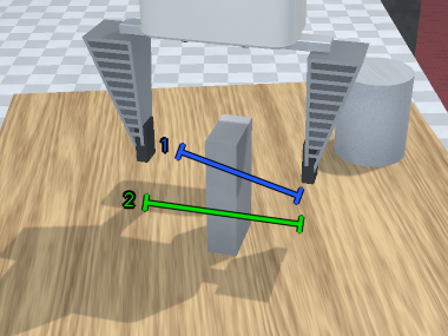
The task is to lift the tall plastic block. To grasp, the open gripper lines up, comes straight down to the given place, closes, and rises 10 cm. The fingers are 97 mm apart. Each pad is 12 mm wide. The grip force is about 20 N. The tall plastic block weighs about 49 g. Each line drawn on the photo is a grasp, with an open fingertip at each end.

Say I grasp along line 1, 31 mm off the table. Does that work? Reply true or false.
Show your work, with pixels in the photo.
Open fingertips: (180, 151) and (298, 195)
Way in: clear.
The fingers overlap it by 46 mm from their tips.
They meet a corner or a slope.
That's too steep for friction to hold.
Answer: false
